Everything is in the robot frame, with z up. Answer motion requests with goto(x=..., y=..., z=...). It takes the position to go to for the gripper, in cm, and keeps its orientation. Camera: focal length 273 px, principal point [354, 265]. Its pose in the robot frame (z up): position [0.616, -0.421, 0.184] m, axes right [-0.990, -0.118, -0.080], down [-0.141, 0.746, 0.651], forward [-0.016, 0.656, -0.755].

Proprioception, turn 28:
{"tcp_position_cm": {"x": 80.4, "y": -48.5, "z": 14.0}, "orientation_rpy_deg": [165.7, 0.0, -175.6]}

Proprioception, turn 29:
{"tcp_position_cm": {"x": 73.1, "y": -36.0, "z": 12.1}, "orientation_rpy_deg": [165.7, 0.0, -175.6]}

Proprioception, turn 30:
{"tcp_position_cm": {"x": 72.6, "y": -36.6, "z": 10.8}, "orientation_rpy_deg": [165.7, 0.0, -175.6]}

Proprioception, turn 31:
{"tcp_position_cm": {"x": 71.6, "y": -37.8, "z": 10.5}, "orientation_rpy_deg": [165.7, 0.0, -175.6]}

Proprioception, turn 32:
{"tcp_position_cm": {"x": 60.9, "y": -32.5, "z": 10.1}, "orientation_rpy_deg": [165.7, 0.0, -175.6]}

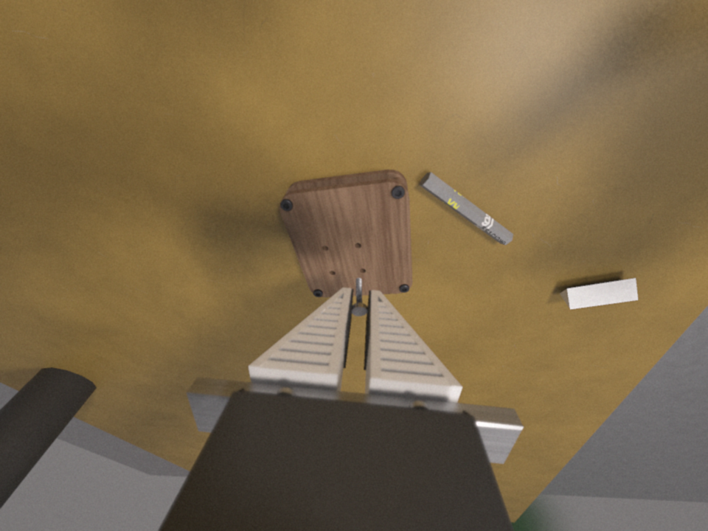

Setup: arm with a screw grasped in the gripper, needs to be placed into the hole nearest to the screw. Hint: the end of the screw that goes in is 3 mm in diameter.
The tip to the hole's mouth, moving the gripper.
goto(x=61.1, y=-32.4, z=7.1)

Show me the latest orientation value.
[165.7, 0.0, -175.6]
